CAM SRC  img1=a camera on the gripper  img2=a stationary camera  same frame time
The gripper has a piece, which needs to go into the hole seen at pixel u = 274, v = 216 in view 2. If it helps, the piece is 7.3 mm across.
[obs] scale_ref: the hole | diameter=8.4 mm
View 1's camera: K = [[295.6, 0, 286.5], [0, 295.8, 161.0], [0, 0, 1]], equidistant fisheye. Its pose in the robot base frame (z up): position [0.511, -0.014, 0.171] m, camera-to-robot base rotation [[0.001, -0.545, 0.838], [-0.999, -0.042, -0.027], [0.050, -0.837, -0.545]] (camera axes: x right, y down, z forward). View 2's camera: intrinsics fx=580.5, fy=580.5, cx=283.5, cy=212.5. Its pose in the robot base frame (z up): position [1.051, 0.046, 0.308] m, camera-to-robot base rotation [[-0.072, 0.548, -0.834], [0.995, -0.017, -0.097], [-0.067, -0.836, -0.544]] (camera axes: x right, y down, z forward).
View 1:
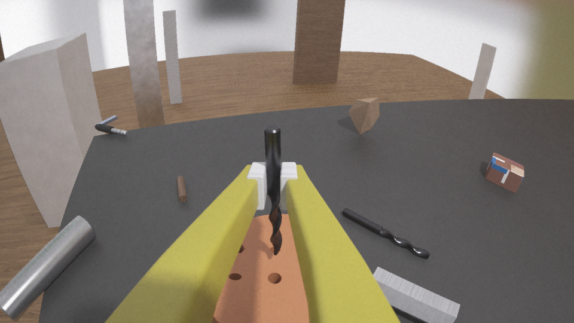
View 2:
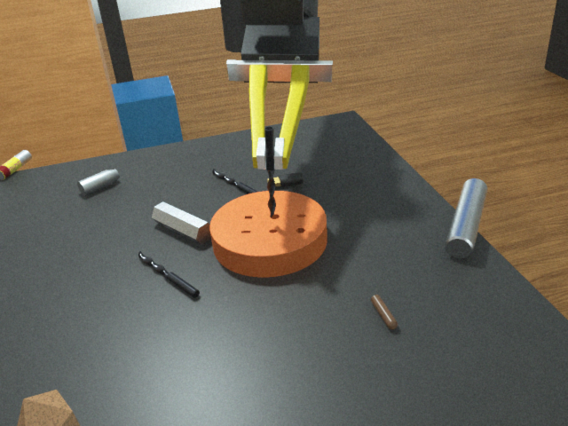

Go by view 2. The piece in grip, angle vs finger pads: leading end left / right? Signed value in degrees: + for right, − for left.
0

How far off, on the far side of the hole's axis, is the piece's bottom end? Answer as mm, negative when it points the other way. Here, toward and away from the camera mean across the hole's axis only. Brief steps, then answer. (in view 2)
View 2: leading end at [272, 215], hole at [274, 216]
View 1: leading end at [276, 251], hole at [274, 278]
Let g be the gap along the axis, d the offset away from view 2's camera, and s the offset to the right in view 2
s ≈ -2.3 mm
In view 2 it looks 1.6 mm out along the axis: 0.84 g + 0.55 d = 1.6
In view 1 it looks 16.8 mm out along the axis: 0.56 g - 0.82 d - 0.11 s = 16.8
Solving: g = 10.4 mm, d = -13.0 mm
=> -13.0

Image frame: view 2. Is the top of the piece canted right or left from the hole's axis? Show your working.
Leading end at [272, 215]
50 mm back along its center line: [270, 164]
If it were straight, that would be at [267, 164]
The difference has a component of 3.0 px right
At about 1.2 px/mm, that's 3.0 / 1.2 = 2.5 mm
Its top leans asin(2.5 / 50) = 3° that way, so its leading end points left
=> Right

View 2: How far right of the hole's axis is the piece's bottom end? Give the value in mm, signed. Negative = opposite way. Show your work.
Leading end at [272, 215], hole at [274, 216]
Gap along the axis ≈ 10.4 mm
Pushed straight in, it lands at [273, 224]
Its miss has a component of 2.6 px left
Scale that way ≈ 1.11 px/mm
Offset = 2.6 / 1.11 = 2.3 mm
=> -2.3
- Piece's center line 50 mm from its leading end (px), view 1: [274, 187]
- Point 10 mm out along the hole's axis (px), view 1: [275, 268]
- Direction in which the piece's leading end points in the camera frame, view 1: [0.00, 0.84, 0.55]
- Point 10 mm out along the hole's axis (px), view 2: [273, 207]
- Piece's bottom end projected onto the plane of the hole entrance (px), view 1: [276, 261]

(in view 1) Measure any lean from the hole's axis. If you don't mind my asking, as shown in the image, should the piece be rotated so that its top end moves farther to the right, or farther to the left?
Its top end should move 3° farther to the right.

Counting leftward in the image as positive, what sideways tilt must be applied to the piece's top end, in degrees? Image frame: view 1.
-3°
